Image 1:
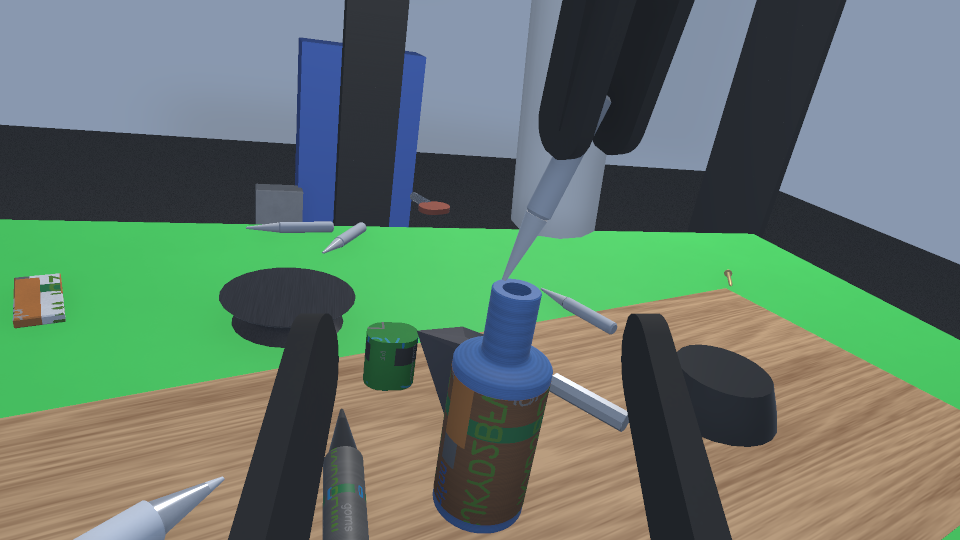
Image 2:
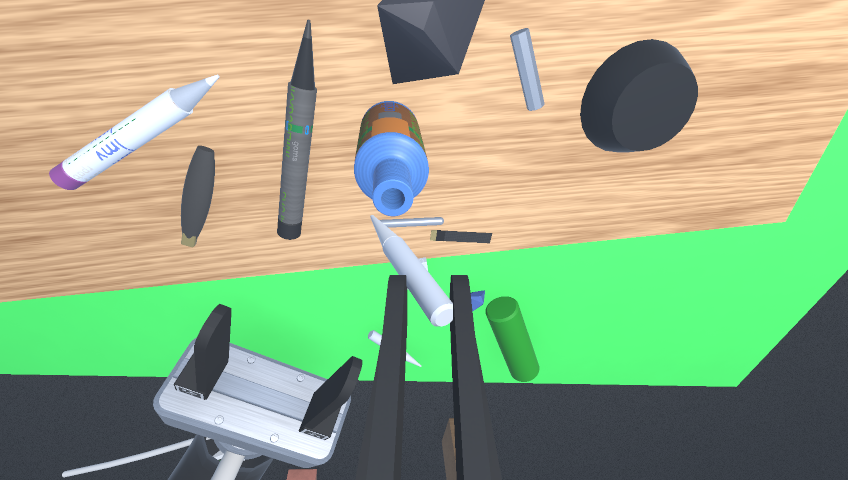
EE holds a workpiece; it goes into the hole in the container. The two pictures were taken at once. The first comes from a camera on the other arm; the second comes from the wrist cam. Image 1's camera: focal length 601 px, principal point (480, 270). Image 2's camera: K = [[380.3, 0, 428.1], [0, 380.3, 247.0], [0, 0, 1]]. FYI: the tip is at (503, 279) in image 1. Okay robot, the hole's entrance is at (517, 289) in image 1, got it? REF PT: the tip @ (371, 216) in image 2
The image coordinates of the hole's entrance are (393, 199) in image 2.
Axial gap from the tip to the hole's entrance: 6.0 mm
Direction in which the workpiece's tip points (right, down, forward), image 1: [-0.44, 0.87, 0.20]
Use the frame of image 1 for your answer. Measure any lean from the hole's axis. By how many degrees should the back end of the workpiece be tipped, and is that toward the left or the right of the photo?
17°, toward the left.
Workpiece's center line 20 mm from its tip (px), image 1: (534, 221)
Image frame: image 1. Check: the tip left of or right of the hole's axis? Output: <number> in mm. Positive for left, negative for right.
4.5
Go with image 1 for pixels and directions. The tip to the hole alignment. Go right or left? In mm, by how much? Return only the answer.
Right, 4.5 mm
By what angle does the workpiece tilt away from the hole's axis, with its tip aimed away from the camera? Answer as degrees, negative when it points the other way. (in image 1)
-12
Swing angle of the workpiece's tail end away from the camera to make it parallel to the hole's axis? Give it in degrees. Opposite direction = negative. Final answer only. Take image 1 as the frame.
-12
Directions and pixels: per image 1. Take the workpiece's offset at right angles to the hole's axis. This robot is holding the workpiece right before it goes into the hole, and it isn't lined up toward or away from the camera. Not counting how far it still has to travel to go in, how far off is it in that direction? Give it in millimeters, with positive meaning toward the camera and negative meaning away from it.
+8.3 mm
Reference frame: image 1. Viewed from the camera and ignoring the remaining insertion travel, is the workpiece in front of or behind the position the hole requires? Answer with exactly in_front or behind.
in_front
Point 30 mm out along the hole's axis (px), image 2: (394, 239)
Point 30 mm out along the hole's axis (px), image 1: (533, 199)
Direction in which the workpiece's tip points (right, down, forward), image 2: [-0.44, -0.51, 0.74]
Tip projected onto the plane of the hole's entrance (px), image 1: (500, 297)
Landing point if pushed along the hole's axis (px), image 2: (372, 209)
